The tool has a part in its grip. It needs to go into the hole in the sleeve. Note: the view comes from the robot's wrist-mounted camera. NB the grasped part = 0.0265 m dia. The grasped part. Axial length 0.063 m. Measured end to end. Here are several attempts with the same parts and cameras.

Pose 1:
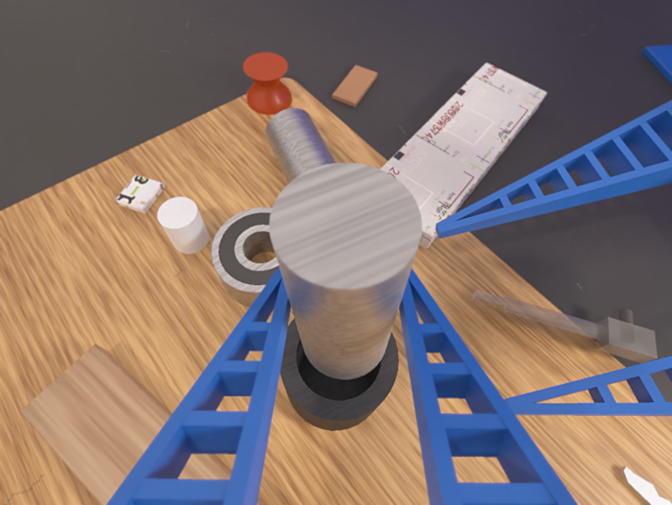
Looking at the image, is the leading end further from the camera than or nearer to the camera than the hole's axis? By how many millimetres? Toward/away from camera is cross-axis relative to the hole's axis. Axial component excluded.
3.0 mm further

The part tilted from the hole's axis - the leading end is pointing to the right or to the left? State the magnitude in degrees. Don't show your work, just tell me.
4° right

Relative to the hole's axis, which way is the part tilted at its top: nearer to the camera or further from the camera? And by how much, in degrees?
0°

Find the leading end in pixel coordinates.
[344, 335]

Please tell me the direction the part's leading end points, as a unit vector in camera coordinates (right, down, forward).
[0.00, 0.52, 0.86]

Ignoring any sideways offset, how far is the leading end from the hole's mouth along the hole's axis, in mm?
Hard to tell when looking along the axis: roughly 8 to 22 mm. A side view would help.

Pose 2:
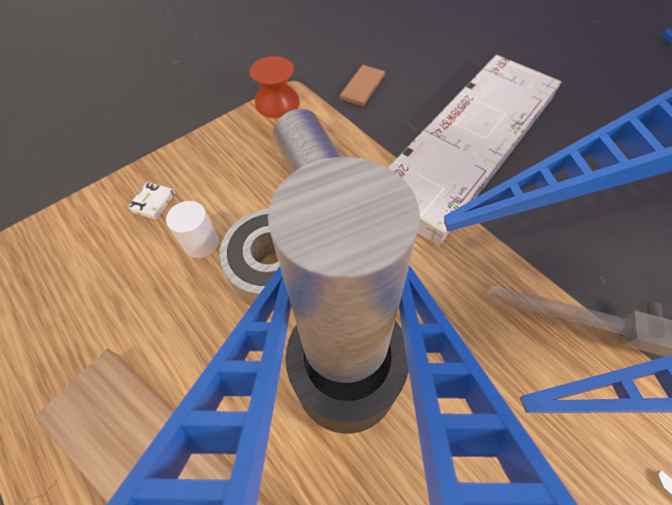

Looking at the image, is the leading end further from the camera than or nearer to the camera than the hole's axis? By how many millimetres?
2.3 mm further

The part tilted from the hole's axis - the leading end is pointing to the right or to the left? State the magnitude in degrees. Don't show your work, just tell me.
1° right

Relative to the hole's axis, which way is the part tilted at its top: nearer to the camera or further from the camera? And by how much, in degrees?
3° further

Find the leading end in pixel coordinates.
[345, 338]

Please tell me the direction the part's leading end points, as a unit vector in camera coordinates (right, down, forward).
[0.01, 0.56, 0.83]

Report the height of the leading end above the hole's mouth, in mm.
9.1

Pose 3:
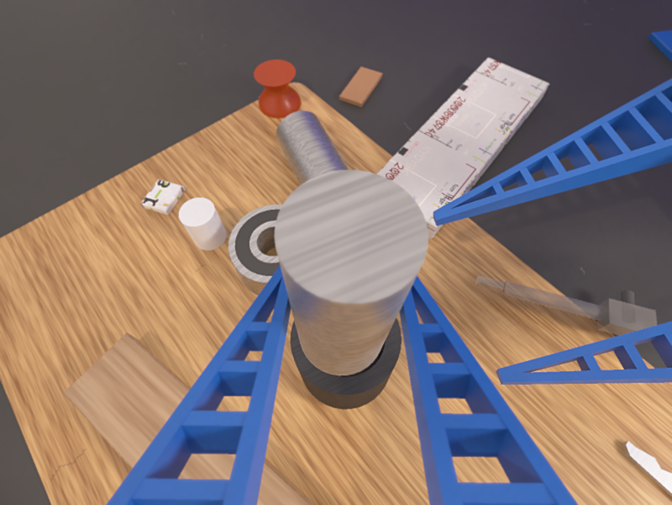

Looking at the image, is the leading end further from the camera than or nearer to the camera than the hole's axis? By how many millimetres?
4.6 mm nearer

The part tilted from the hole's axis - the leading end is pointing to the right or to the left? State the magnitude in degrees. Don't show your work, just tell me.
2° left

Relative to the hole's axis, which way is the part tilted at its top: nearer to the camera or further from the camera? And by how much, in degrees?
2° nearer

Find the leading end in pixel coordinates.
[341, 331]

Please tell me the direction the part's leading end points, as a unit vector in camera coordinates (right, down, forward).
[-0.03, 0.47, 0.88]

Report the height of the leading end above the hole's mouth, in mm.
19.5

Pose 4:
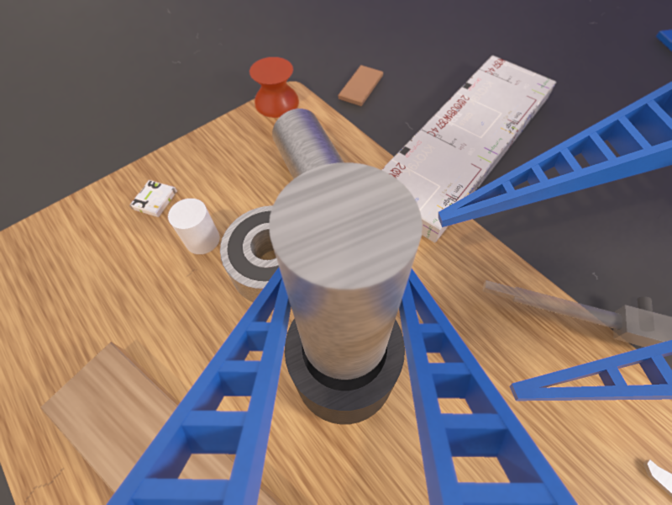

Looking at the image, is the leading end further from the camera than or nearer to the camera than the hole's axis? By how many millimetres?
0.0 mm

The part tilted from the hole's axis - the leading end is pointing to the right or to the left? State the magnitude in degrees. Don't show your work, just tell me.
0°

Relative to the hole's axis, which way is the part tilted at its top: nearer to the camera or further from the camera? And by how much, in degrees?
0°

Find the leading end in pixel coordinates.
[344, 335]

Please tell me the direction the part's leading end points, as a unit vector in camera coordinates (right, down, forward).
[0.00, 0.52, 0.86]

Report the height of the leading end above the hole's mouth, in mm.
11.2

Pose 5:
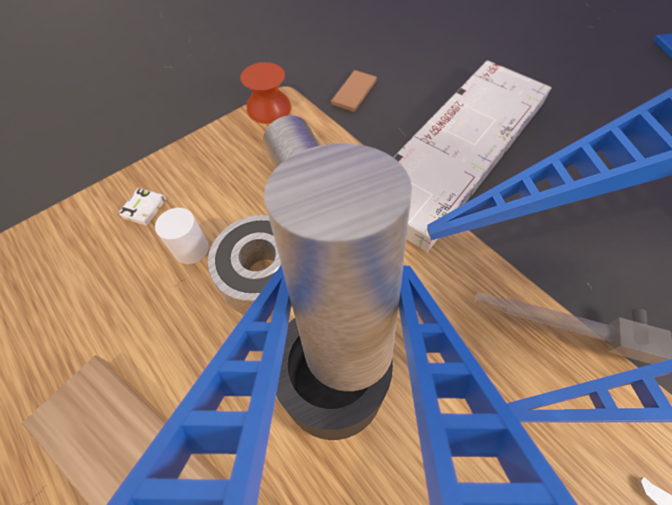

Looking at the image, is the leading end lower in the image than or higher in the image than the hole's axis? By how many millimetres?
1.1 mm higher

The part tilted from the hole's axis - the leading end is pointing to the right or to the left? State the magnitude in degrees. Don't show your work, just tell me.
2° right

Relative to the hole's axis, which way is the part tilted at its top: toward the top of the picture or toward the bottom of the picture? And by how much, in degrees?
10° up

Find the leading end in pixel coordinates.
[348, 347]

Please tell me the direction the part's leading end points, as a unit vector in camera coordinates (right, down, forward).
[0.04, 0.66, 0.75]

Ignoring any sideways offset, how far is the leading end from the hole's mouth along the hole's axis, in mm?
Hard to tell when looking along the axis: roughly 8 to 23 mm. A side view would help.

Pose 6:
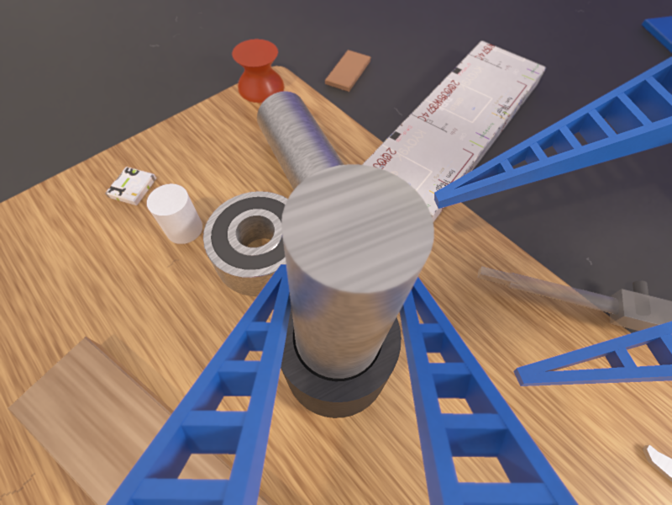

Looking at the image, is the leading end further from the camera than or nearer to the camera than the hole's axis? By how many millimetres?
0.6 mm nearer

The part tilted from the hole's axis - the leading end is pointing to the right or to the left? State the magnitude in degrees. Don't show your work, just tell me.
2° left

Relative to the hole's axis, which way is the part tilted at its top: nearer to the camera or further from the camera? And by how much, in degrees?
0°

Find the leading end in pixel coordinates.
[338, 334]

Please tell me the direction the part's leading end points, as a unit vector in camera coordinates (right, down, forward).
[-0.07, 0.51, 0.86]

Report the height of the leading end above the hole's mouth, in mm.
2.3

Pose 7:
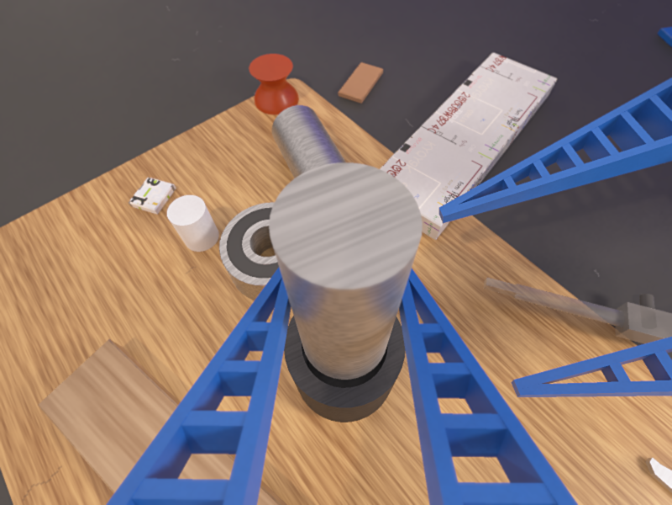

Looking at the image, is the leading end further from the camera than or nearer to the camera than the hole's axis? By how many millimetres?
0.6 mm nearer

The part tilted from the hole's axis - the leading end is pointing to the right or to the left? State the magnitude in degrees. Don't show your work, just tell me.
0°

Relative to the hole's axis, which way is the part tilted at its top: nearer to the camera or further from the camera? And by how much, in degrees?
0°

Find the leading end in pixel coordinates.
[344, 335]

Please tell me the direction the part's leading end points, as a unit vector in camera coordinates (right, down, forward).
[0.00, 0.52, 0.86]

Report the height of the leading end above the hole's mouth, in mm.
9.5
